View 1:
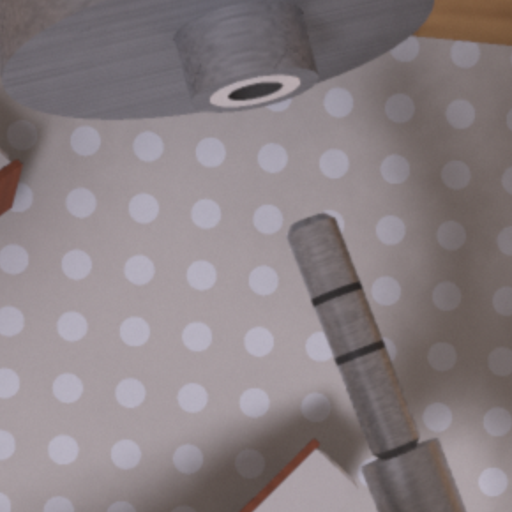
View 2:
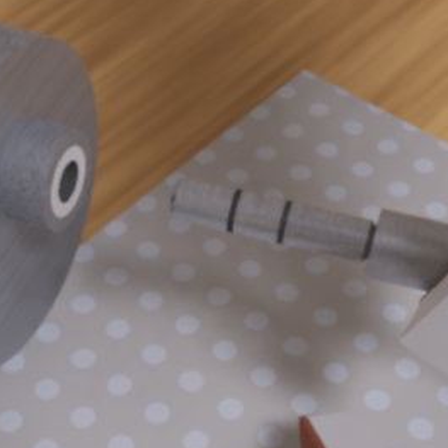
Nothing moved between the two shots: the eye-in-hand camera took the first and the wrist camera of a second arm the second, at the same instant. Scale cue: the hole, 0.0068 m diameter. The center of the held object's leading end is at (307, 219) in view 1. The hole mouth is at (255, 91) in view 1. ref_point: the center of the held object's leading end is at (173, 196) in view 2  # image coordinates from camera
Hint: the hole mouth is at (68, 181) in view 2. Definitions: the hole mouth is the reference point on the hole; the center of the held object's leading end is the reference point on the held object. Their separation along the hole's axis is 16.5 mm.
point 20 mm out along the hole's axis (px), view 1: (296, 254)
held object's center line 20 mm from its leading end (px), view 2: (305, 227)
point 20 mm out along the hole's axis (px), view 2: (189, 217)
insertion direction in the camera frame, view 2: [-0.92, -0.32, 0.25]
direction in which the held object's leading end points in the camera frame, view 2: [-0.96, -0.25, 0.13]
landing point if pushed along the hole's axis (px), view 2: (74, 167)
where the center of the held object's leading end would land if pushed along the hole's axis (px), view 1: (273, 84)
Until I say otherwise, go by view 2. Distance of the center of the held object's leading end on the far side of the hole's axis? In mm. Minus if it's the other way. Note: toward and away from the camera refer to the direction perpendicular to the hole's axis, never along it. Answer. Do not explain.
0.9
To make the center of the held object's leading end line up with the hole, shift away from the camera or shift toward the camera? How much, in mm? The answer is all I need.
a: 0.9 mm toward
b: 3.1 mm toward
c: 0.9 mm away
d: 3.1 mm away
a
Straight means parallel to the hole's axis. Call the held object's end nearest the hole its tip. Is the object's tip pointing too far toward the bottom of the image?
Yes
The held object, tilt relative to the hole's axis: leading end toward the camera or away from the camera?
toward
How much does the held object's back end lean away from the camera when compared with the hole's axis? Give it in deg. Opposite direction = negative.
7
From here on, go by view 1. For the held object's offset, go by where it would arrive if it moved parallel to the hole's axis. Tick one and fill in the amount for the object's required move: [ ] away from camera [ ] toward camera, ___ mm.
Away from camera, 0.9 mm
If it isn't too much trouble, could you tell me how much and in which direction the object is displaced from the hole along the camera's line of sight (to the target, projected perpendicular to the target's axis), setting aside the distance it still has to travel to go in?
0.9 mm toward the camera
